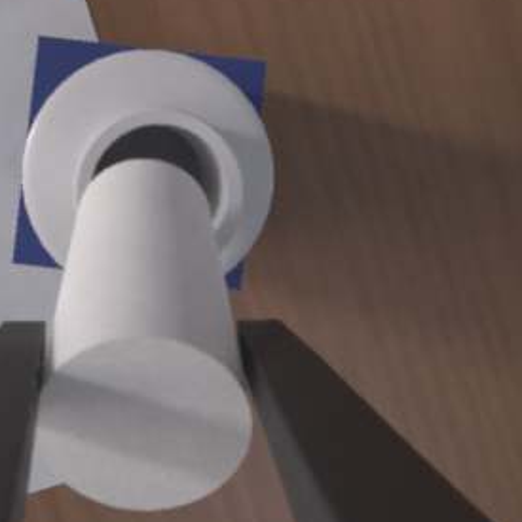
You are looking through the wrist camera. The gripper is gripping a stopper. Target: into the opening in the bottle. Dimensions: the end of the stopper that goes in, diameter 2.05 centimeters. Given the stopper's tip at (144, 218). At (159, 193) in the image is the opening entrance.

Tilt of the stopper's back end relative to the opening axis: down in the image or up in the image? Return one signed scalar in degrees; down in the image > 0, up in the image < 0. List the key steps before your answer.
Tip at (144, 218)
30 mm back along its center line: (143, 346)
If it were straight, that would be at (152, 246)
The difference has a component of 103.3 px down in the image
At about 8.93 px/mm, that's 103.3 / 8.93 = 11.6 mm
Its back end leans asin(11.6 / 30) = 23° that way, so its tip points up in the image
=> 23
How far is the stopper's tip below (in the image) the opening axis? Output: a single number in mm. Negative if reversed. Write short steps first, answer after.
Tip at (144, 218), opening at (159, 193)
Gap along the axis ≈ 7.3 mm
Pushed straight in, it lands at (142, 214)
Its miss has a component of 21.0 px down in the image
Scale that way ≈ 6.65 px/mm
Offset = 21.0 / 6.65 = 3.2 mm
=> 3.2
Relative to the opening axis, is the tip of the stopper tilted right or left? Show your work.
Tip at (144, 218)
30 mm back along its center line: (143, 346)
If it were straight, that would be at (152, 246)
The difference has a component of 8.9 px left
At about 8.93 px/mm, that's 8.9 / 8.93 = 1.0 mm
Its back end leans asin(1.0 / 30) = 2° that way, so its tip points right
=> Right
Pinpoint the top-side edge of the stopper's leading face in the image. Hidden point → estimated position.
(143, 159)
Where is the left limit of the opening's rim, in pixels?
(90, 192)
